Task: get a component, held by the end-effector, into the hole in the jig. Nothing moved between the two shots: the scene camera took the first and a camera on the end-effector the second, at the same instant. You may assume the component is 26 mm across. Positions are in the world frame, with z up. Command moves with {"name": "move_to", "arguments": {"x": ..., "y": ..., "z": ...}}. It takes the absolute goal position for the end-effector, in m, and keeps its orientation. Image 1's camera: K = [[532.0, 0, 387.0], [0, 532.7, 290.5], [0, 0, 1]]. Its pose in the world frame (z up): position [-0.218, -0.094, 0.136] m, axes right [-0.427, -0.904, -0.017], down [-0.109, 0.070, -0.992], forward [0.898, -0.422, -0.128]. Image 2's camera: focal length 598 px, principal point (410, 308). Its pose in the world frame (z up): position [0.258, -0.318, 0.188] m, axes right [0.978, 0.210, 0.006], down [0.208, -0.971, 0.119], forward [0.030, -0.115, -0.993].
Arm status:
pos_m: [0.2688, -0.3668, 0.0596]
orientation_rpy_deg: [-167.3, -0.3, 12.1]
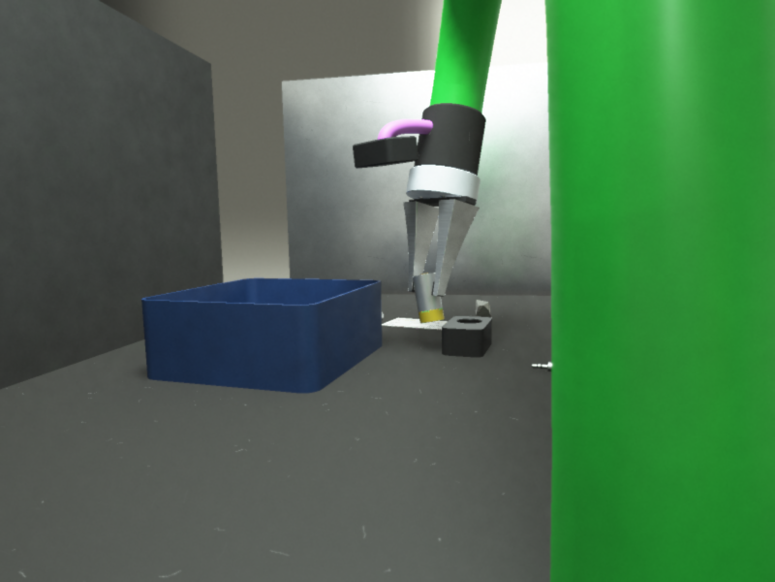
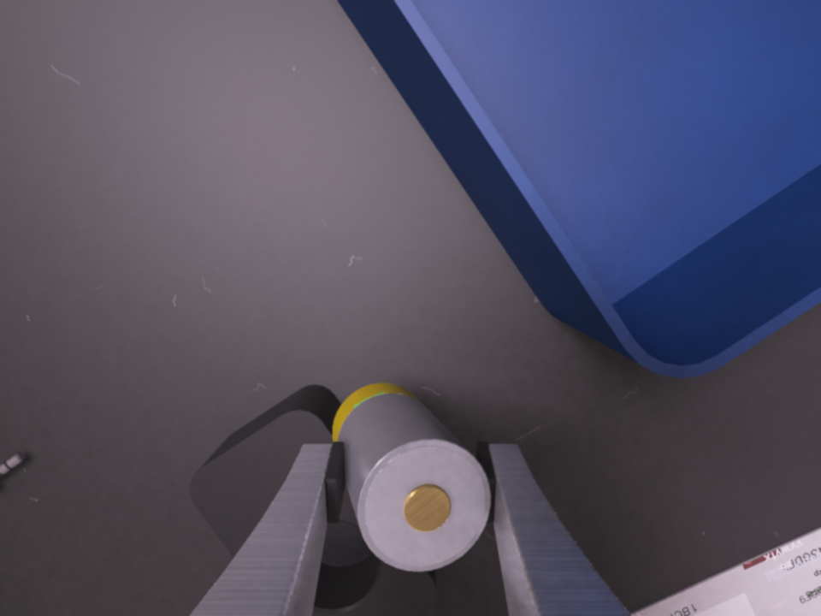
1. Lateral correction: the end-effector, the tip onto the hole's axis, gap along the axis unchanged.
{"name": "move_to", "arguments": {"x": 0.2632, "y": -0.4097, "z": 0.0596}}
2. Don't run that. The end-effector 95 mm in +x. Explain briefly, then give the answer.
Now at [0.2688, -0.3668, 0.0596]
Move by [0.0950, 0.0000, 0.0000]
x: 0.2688 + 0.0950 = 0.3638
y: -0.3668 + 0.0000 = -0.3668
z: 0.0596 + 0.0000 = 0.0596
So: {"name": "move_to", "arguments": {"x": 0.3638, "y": -0.3668, "z": 0.0596}}
